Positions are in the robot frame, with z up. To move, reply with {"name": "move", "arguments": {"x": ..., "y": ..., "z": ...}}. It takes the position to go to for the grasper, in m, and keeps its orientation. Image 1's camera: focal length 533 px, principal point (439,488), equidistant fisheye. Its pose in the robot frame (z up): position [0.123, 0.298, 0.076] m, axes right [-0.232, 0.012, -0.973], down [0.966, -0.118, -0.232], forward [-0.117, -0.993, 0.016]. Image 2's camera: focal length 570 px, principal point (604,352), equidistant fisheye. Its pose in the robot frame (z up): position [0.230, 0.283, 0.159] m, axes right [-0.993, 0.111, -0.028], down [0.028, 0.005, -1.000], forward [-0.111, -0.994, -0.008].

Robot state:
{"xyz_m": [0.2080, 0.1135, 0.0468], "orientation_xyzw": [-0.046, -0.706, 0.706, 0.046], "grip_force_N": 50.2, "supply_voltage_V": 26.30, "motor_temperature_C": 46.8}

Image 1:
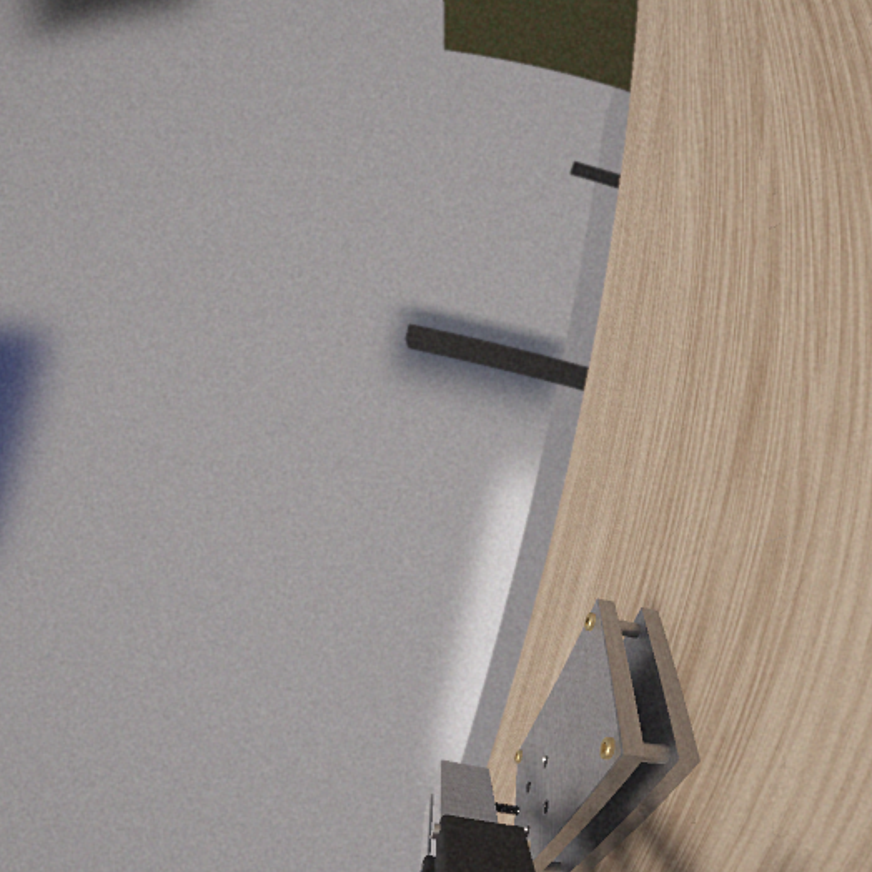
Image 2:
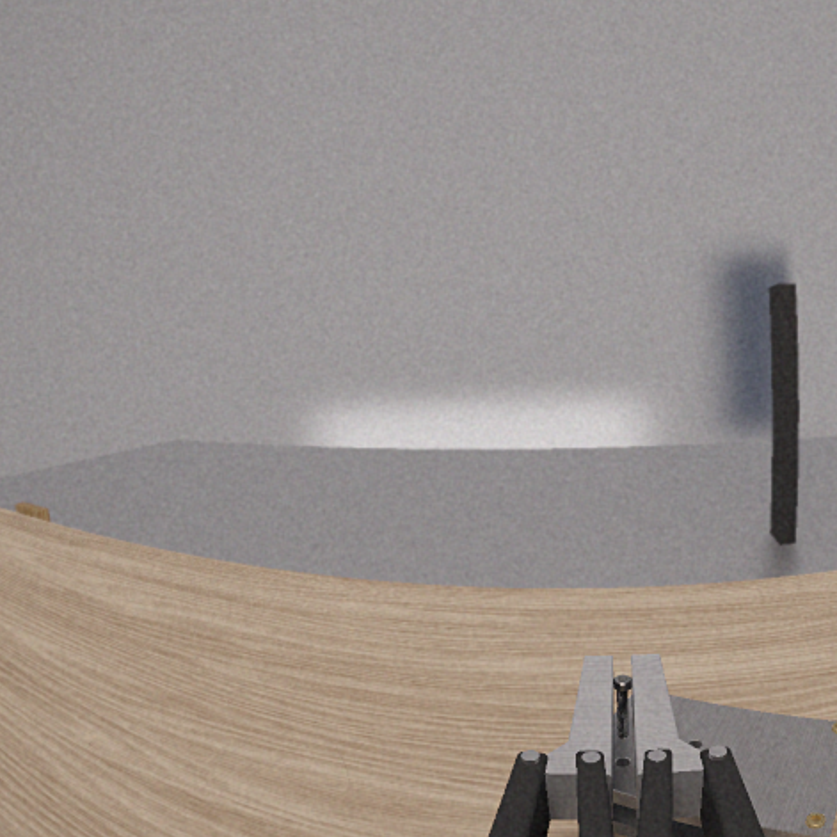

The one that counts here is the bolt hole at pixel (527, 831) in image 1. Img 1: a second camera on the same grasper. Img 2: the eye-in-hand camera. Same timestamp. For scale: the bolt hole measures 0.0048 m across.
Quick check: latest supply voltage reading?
26.30 V
